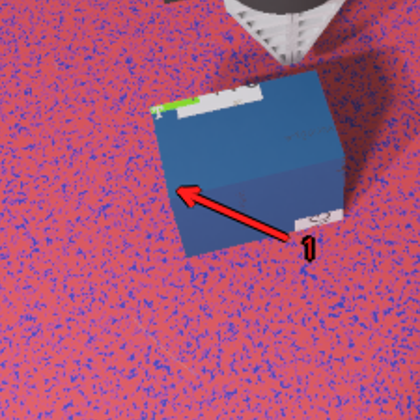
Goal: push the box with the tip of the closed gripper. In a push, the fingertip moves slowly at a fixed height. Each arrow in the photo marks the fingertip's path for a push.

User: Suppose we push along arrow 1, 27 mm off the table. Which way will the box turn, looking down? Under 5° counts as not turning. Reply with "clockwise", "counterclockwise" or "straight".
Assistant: clockwise
